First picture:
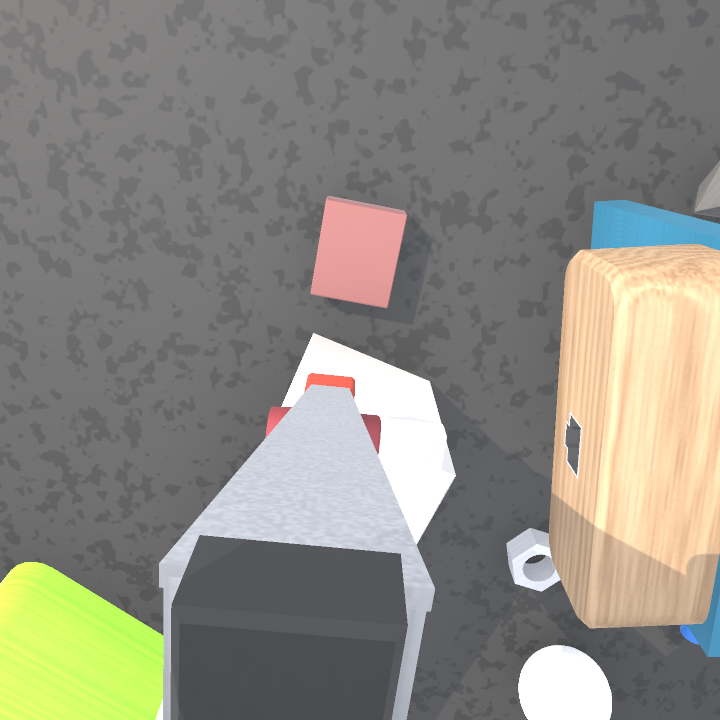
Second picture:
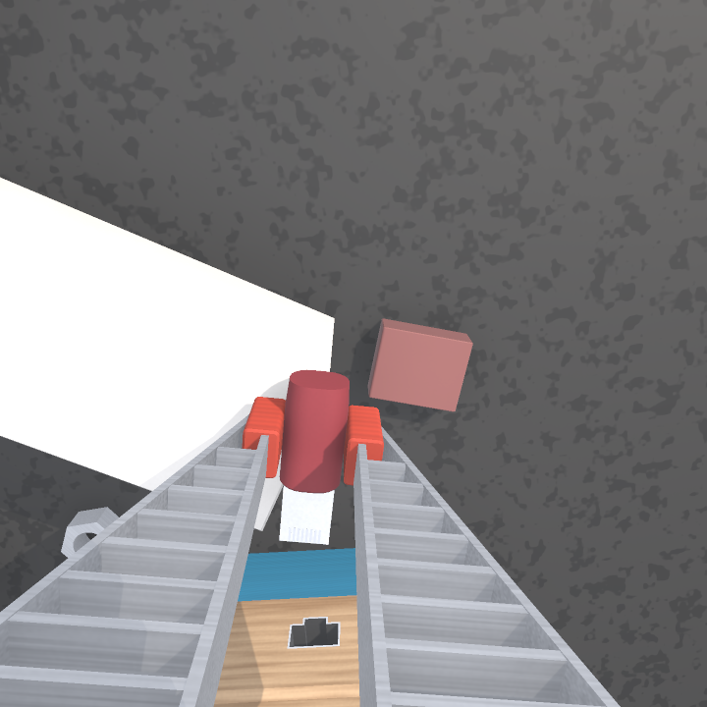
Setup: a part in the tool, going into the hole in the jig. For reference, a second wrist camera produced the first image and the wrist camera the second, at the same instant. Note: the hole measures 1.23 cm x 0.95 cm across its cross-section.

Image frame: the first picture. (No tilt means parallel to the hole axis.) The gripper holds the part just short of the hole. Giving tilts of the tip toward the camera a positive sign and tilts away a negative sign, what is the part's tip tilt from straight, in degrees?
-5°
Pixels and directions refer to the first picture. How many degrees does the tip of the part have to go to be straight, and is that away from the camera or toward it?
5°, toward the camera
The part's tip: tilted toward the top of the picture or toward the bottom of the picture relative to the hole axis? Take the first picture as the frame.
Down
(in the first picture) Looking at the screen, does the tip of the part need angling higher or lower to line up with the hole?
Higher
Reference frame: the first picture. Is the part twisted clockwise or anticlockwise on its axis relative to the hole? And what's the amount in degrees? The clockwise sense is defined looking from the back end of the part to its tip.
Anticlockwise, 1°
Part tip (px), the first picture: [441, 452]
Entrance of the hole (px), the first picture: [573, 444]
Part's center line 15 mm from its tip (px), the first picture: [377, 446]
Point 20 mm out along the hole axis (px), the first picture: [487, 449]
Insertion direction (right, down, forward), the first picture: [1.00, -0.05, -0.02]
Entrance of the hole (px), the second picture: [314, 635]
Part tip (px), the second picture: [304, 534]
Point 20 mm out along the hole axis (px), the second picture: [308, 570]
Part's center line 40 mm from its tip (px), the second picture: [319, 380]
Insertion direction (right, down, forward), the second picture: [0.06, 0.95, 0.31]
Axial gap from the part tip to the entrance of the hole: 30.8 mm
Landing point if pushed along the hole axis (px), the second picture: [314, 637]
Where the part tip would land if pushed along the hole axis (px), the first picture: [574, 446]
